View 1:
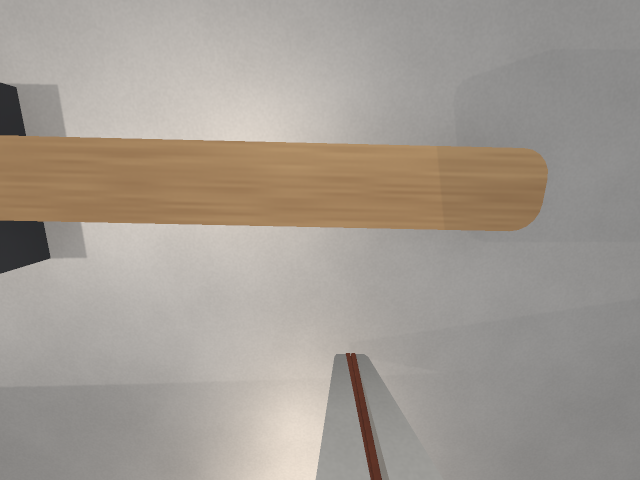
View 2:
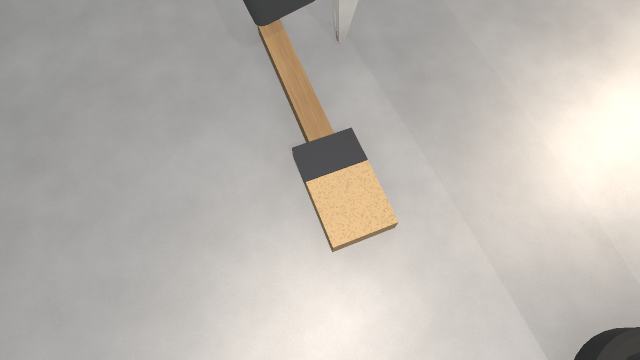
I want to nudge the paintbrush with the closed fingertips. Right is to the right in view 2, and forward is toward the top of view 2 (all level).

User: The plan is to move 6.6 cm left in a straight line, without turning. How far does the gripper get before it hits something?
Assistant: About 4.0 cm
